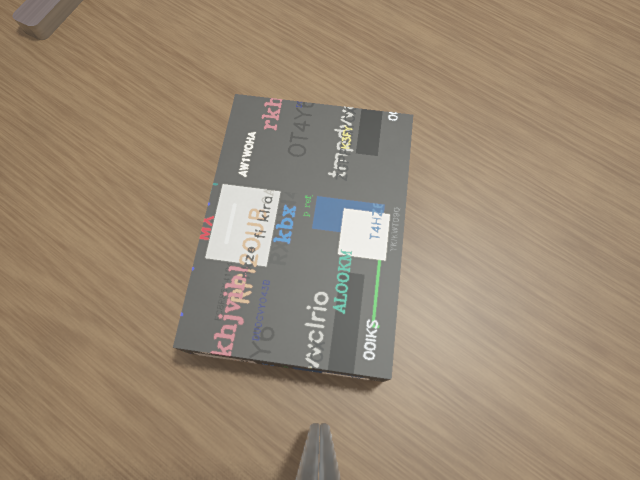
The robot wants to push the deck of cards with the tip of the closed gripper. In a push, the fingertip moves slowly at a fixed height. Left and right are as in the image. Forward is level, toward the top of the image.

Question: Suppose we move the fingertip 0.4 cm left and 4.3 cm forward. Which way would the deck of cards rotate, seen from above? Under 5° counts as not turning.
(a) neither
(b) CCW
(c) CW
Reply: a

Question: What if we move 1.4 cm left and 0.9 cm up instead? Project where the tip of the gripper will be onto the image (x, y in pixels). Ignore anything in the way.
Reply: [271, 431]

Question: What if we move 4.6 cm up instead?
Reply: [319, 441]
